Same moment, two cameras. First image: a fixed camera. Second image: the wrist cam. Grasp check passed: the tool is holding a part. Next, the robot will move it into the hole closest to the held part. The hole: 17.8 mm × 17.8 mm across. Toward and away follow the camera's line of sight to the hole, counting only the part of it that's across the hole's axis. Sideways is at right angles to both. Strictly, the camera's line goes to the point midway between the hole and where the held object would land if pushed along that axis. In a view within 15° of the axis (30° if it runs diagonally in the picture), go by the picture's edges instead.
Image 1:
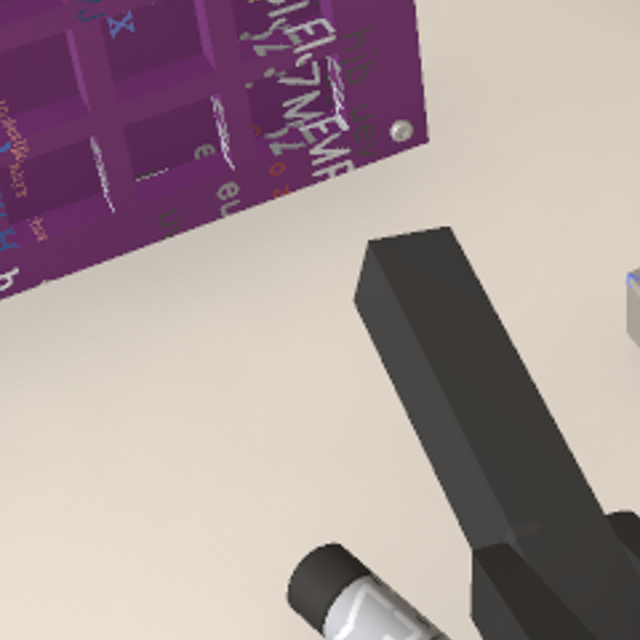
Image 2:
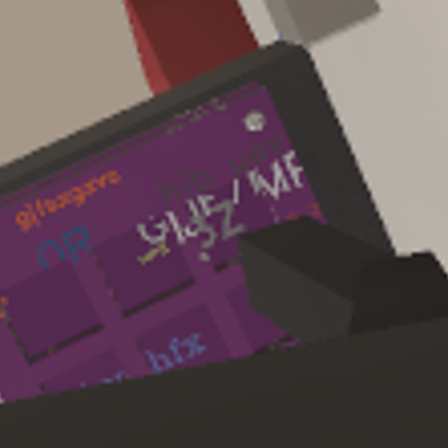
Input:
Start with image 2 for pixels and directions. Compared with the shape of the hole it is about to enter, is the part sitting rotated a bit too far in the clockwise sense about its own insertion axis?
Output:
Yes
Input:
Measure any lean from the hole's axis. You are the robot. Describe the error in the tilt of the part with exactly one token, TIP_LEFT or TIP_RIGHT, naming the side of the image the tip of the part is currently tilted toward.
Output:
TIP_LEFT
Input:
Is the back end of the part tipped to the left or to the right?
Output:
right
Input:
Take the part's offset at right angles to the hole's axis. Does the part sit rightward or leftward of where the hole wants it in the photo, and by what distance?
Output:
Rightward, 2.3 mm
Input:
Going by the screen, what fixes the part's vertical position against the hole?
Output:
Bring it lower
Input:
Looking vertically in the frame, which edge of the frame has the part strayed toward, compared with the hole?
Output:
The top edge
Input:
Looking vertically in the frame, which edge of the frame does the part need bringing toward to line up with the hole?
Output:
The bottom edge
